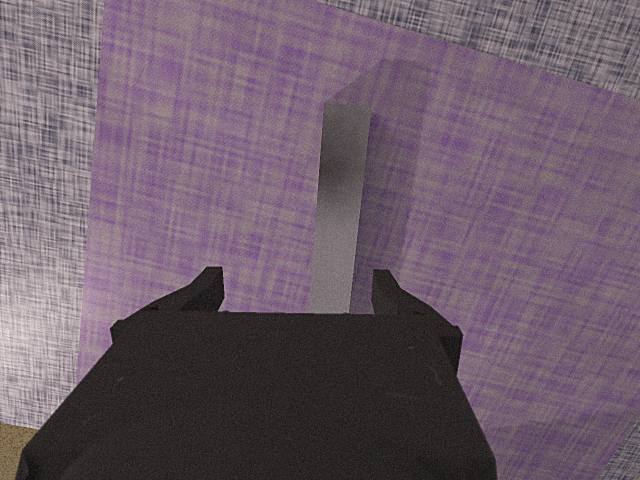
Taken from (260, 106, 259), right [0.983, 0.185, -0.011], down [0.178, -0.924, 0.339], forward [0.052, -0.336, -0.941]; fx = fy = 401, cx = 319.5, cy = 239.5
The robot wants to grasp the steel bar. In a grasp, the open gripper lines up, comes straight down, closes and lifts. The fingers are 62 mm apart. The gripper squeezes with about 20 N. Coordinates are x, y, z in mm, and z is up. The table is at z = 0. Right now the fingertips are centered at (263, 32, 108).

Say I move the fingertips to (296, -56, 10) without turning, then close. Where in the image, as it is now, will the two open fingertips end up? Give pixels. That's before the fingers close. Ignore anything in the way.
(288, 339) and (373, 340)

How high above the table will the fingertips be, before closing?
10 mm

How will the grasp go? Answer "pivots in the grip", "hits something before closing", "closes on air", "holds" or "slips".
pivots in the grip

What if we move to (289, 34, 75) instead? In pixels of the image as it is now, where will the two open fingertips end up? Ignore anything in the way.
(293, 259) and (418, 261)

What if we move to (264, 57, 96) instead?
(238, 217) and (384, 220)

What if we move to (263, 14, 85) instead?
(230, 294) and (358, 296)

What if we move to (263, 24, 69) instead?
(240, 261) and (360, 263)
